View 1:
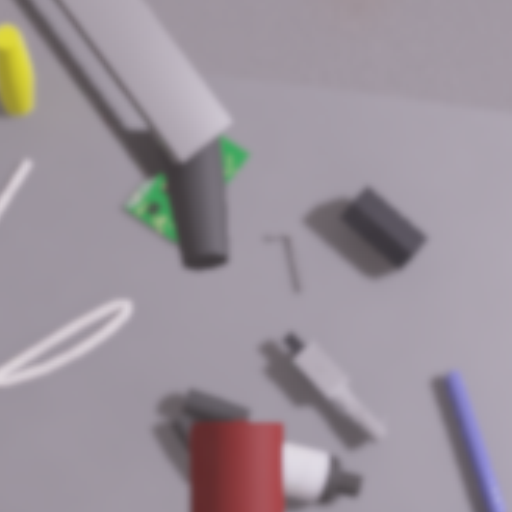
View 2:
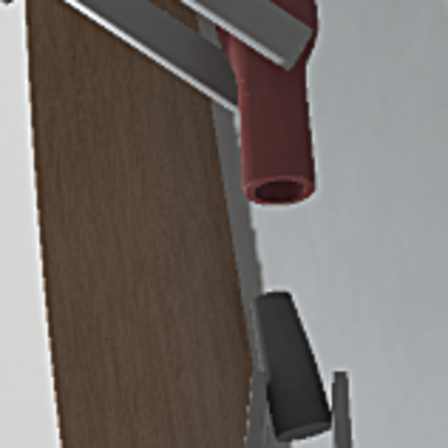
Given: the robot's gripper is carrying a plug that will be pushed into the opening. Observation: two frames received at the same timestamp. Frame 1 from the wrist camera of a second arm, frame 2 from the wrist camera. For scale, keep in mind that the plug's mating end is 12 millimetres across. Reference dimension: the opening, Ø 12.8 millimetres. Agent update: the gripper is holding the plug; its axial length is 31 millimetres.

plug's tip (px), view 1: [205, 262]
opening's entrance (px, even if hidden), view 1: [237, 423]
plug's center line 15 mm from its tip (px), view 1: [196, 191]
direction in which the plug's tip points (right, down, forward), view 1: [0.10, 0.90, -0.42]
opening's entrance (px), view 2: [280, 191]
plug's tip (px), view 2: [271, 299]
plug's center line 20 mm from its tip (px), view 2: [292, 382]
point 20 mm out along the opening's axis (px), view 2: [285, 268]
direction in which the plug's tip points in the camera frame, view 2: [-0.21, -0.75, 0.63]
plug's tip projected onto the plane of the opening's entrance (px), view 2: [263, 178]
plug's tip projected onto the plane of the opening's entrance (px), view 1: [205, 421]
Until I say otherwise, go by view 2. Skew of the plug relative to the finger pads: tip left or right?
left
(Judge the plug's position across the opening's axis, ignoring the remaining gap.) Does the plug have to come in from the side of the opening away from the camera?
No
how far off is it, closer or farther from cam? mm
closer, 8.2 mm
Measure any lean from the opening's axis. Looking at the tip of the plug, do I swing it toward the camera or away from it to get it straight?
Toward
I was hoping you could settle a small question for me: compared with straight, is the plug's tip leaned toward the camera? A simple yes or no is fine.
No
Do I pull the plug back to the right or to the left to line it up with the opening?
right
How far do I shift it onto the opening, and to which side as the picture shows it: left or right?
3.9 mm to the right
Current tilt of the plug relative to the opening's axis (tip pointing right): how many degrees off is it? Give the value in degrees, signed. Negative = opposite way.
-10
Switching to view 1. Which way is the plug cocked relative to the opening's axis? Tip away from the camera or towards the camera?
towards
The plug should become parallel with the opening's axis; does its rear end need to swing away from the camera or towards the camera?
towards
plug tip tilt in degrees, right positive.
7
